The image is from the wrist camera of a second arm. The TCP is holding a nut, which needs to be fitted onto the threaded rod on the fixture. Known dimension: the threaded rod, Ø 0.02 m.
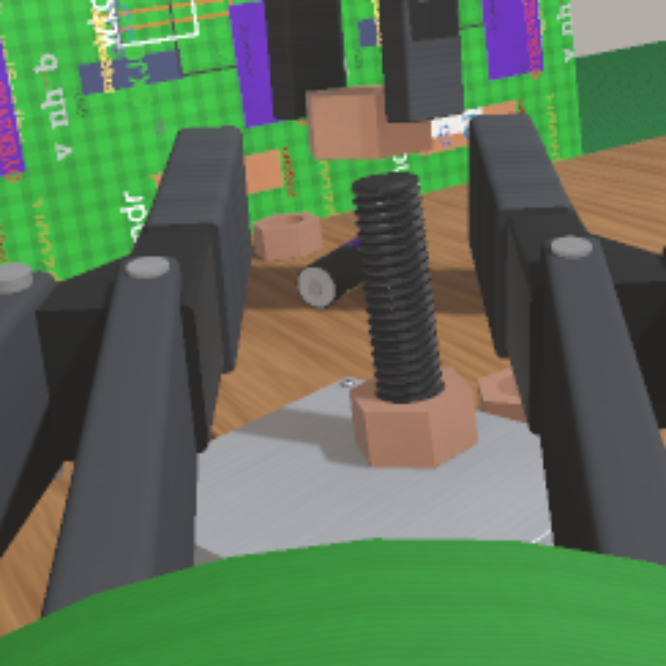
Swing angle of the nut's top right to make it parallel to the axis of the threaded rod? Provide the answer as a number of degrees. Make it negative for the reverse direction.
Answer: -3
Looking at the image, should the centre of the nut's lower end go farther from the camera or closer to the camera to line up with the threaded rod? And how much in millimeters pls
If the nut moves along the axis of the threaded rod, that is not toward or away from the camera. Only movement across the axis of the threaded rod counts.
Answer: Can't tell exactly from this view: somewhere between 9.0 mm closer and 6.0 mm farther. I'd look again from closer, or from another side.
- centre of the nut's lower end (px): (370, 151)
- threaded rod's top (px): (384, 179)
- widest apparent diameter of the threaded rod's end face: 65 px
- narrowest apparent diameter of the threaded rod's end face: 14 px
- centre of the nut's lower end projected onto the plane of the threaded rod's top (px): (373, 178)
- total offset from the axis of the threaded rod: 4.8 mm
